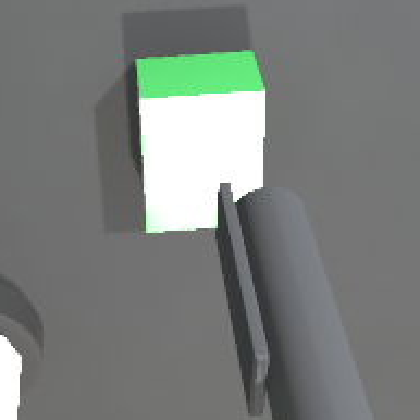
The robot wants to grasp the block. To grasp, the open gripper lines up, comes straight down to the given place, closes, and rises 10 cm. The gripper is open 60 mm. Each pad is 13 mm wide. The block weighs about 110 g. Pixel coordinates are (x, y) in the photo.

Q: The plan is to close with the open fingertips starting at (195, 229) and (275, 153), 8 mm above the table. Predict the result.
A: It slips out as the fingers close.
